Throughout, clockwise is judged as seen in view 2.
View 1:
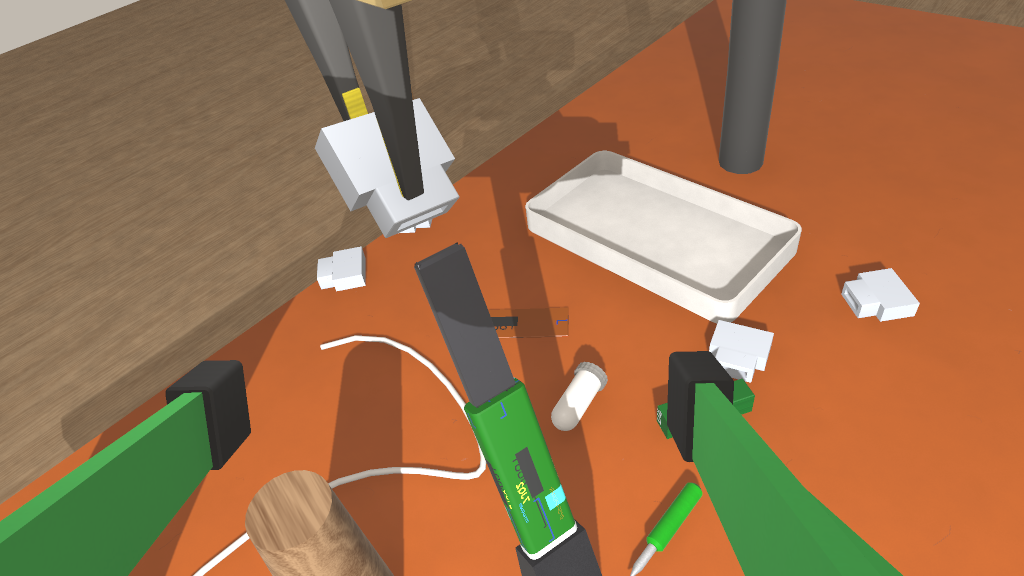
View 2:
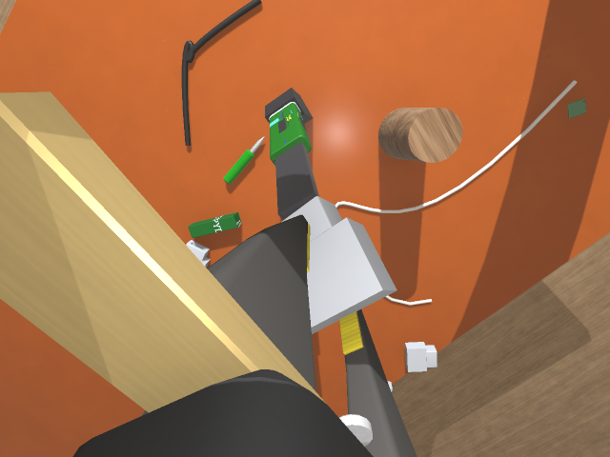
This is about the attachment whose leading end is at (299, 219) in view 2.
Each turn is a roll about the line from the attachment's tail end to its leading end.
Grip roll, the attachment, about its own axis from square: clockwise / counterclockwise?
counterclockwise
